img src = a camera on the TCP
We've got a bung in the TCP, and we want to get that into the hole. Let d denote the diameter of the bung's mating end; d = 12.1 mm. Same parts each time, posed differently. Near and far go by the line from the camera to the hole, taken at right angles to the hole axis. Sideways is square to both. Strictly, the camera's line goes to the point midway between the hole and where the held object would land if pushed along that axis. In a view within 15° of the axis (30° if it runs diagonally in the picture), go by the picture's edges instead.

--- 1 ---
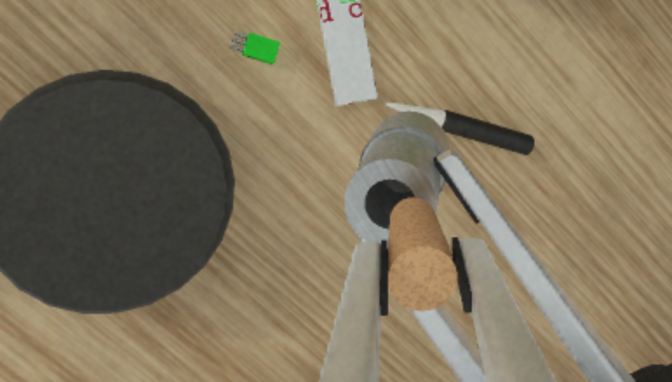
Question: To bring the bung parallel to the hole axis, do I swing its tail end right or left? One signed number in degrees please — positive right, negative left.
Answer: -8
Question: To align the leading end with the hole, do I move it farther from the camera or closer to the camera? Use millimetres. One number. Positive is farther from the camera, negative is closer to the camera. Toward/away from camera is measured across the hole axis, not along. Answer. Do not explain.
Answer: 1.8
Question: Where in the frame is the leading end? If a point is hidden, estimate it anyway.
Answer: [413, 219]

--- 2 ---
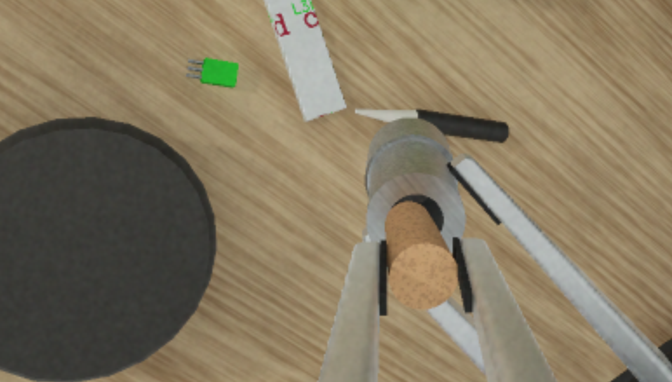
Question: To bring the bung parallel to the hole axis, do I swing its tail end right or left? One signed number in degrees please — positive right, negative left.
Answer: -4
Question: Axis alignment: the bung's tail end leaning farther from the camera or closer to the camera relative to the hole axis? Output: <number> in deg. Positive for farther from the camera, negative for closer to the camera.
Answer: -1
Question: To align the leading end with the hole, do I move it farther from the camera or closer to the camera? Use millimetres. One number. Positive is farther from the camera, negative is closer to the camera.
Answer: -0.4
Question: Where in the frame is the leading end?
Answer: [408, 224]

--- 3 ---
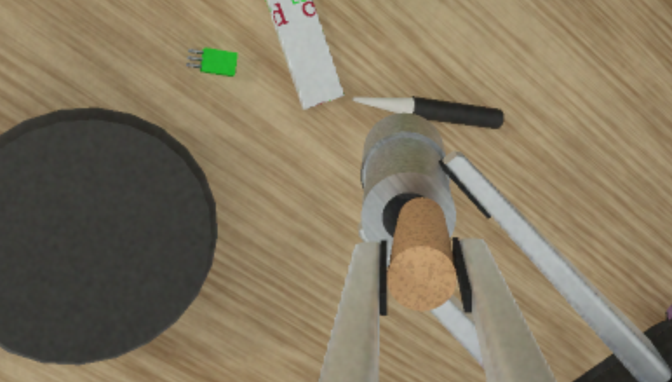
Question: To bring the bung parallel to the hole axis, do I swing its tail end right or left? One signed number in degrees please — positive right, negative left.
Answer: 3
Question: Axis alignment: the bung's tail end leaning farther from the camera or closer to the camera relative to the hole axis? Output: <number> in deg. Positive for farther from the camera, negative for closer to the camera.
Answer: -1
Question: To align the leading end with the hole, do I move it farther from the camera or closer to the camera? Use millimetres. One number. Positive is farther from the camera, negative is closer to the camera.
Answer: 2.2
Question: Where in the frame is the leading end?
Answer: [421, 219]

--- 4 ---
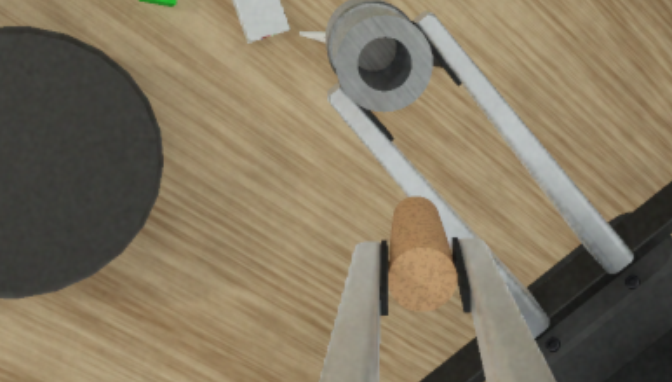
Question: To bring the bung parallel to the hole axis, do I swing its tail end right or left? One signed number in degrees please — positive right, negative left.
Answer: 6
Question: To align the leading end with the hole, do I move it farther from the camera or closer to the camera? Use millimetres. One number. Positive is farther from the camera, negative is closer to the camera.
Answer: -32.7
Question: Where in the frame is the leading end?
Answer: [416, 218]

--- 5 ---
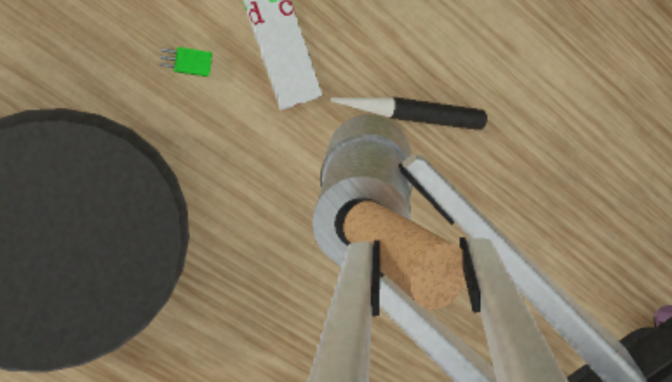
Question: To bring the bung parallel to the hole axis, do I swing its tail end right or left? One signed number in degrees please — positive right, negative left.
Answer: -28
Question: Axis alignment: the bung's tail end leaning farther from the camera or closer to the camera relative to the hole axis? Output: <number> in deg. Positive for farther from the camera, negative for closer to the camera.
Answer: -4
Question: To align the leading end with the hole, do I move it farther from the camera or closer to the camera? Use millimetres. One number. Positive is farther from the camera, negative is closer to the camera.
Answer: 1.4
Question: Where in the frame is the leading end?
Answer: [365, 223]

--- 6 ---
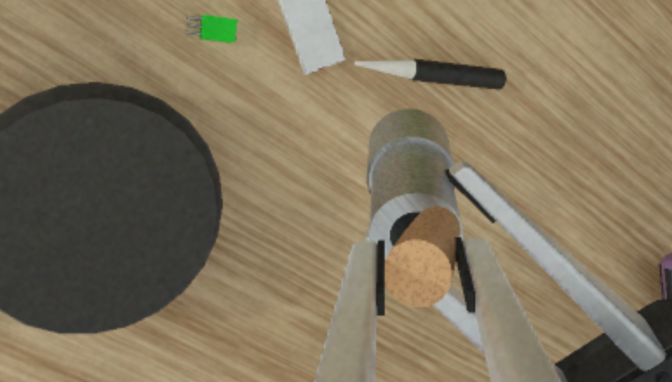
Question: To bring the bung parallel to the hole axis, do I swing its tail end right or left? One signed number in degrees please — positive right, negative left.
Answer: 9
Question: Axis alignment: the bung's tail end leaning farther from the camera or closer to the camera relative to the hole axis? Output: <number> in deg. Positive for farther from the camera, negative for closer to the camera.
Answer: -15
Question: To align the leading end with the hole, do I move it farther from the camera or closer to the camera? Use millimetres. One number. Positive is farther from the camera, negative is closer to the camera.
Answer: 6.0
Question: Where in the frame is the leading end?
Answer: [437, 228]

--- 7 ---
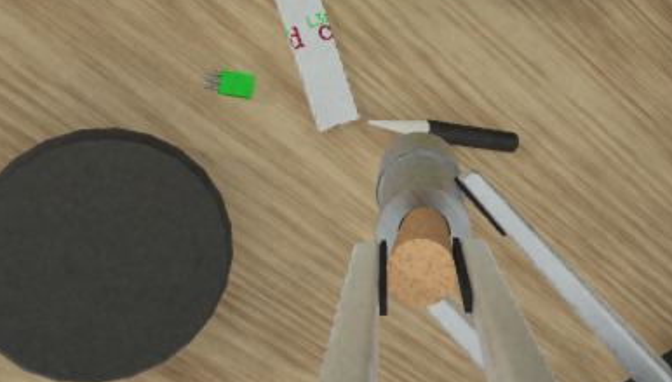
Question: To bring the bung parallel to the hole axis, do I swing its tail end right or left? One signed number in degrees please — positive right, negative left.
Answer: 2
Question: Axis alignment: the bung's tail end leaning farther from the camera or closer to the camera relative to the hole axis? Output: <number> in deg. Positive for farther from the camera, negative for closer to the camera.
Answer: -6
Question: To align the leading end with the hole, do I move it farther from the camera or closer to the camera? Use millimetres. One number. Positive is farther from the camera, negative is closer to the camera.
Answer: 3.6
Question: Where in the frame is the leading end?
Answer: [424, 230]

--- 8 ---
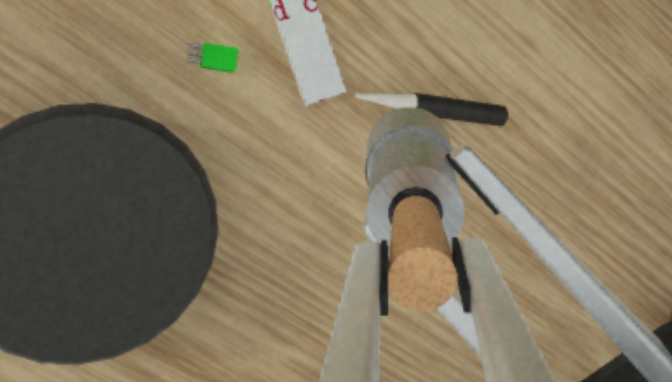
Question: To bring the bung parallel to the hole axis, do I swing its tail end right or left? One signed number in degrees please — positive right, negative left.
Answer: 0
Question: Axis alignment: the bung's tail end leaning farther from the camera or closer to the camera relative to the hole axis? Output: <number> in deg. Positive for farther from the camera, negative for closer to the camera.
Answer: 0
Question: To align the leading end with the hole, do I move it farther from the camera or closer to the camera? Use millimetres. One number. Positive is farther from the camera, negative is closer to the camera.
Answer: 0.0
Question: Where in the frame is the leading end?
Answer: [416, 218]
